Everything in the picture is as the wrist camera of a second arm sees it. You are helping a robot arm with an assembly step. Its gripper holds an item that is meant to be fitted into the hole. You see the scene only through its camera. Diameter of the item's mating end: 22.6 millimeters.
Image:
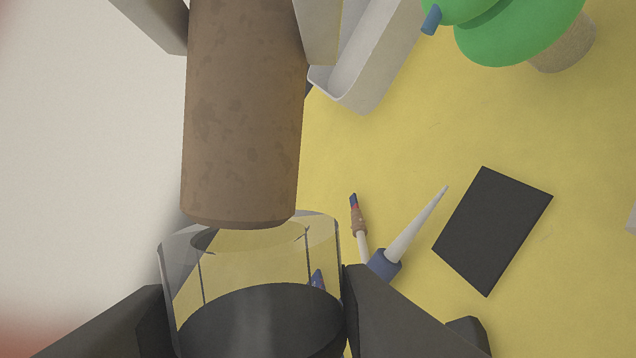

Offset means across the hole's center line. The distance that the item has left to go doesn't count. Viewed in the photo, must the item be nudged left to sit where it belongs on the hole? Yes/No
No
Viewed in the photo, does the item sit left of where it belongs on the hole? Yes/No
Yes
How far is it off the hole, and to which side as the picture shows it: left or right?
2.3 mm to the left
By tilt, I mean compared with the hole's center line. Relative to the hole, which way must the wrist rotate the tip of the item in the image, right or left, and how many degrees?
Right, 10 degrees
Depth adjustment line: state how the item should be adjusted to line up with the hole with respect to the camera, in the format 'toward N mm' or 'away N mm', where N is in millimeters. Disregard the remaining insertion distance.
away 1.6 mm
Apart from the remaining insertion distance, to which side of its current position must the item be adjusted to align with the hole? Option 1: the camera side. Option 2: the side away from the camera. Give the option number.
2
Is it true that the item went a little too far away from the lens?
No
